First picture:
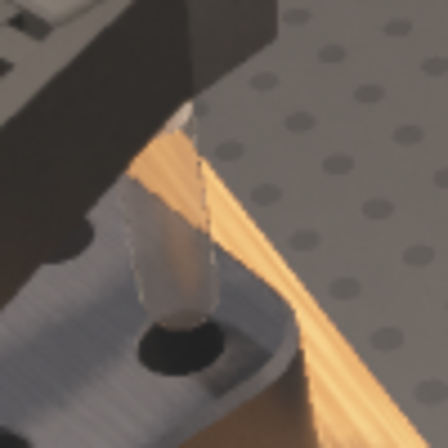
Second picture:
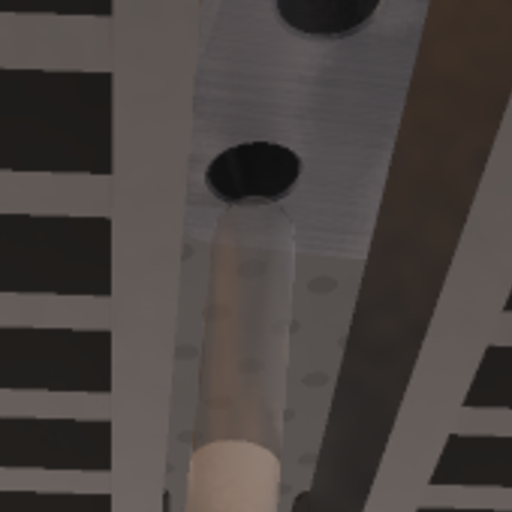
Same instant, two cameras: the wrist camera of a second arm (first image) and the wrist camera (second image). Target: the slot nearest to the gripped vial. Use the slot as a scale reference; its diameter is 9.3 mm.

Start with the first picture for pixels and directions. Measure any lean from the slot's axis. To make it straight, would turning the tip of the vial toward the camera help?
Yes
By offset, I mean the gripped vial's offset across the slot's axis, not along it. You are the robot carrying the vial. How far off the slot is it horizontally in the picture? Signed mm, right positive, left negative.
+1 mm
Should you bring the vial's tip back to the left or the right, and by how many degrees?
The right, 2°
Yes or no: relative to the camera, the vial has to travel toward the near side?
Yes
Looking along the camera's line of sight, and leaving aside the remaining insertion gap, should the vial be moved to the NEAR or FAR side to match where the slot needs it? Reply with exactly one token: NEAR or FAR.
NEAR
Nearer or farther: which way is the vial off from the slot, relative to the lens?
Farther
